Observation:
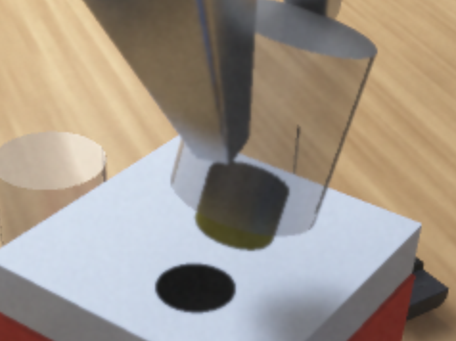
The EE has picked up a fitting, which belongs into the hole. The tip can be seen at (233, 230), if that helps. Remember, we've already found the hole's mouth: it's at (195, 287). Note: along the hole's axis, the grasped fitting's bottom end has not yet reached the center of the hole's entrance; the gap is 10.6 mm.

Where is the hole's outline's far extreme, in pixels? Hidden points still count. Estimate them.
(197, 263)

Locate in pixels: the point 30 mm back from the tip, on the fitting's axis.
(290, 48)

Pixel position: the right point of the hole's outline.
(236, 289)

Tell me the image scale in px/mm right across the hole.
6.1

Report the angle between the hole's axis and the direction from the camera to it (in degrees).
52°

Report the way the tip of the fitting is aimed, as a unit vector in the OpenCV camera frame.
[-0.26, 0.83, 0.50]

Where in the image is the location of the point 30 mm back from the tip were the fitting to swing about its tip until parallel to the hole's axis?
(243, 51)

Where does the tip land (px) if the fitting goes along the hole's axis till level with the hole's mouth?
(230, 283)

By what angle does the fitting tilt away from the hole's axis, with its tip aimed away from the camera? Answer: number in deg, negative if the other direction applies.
-8

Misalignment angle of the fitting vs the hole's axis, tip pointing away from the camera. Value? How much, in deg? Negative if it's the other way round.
-8

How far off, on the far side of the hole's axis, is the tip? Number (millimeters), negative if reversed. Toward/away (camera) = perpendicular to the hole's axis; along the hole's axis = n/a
+2

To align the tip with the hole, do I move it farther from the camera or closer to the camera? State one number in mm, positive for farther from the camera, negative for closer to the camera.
-2

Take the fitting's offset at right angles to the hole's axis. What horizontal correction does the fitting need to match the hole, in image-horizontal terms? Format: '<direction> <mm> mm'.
left 6 mm

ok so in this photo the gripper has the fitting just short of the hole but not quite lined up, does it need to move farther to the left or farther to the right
farther to the left

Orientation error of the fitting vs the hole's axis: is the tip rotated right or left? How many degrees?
left, 13°

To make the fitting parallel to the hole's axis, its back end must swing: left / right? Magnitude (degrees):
left, 13°

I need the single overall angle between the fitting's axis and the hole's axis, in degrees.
15°

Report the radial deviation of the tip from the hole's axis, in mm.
6 mm
